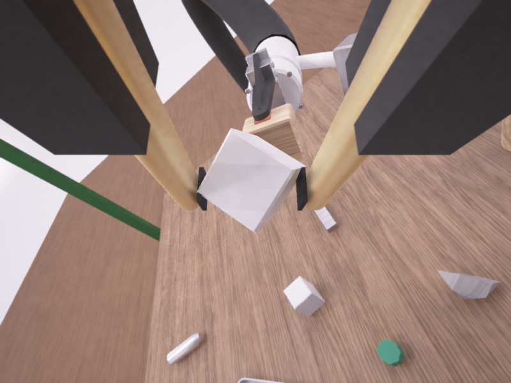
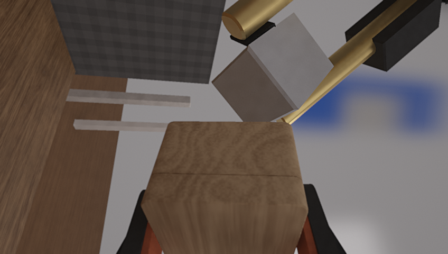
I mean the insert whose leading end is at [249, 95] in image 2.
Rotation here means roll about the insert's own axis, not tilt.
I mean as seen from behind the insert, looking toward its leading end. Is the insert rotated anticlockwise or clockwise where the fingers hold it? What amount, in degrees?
31° clockwise

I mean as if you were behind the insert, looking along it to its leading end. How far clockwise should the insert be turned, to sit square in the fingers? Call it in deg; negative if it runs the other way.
-31
